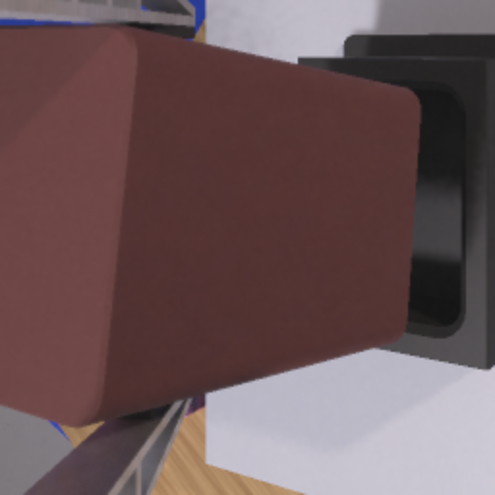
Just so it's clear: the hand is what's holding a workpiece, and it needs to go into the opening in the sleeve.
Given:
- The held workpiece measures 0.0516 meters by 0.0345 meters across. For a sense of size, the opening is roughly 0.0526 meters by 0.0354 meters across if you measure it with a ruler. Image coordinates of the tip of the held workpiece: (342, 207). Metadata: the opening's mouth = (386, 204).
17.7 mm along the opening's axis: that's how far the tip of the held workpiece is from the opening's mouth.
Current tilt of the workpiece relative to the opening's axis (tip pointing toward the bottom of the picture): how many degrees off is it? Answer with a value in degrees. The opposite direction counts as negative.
8
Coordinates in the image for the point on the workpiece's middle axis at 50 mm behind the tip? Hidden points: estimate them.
(183, 209)
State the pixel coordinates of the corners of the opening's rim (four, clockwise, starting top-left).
(320, 87), (457, 90), (457, 333), (320, 308)
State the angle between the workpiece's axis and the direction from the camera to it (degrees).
32°
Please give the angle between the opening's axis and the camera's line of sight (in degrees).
31°
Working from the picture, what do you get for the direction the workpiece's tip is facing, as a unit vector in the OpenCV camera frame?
[0.52, 0.14, 0.84]
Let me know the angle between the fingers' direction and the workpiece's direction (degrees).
25°
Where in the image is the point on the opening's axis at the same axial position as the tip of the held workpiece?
(345, 217)
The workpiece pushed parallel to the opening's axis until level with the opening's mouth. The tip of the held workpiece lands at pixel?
(383, 195)
